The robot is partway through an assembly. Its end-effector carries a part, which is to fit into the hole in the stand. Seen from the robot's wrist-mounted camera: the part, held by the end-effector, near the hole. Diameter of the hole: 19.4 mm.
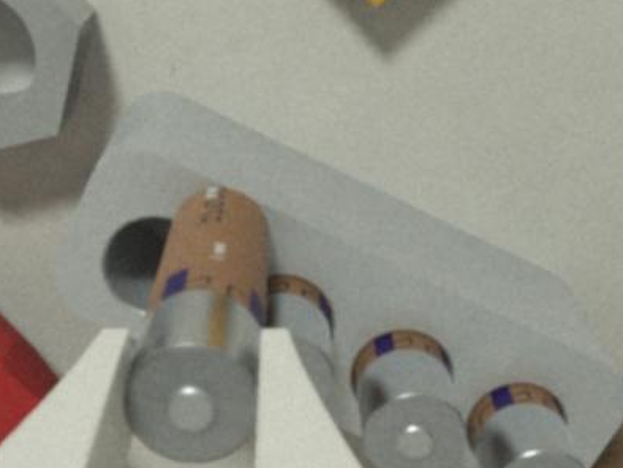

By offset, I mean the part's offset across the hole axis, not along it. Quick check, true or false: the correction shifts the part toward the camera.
False
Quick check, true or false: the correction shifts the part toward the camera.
False
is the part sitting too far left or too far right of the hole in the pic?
too far right
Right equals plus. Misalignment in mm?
10.3 mm
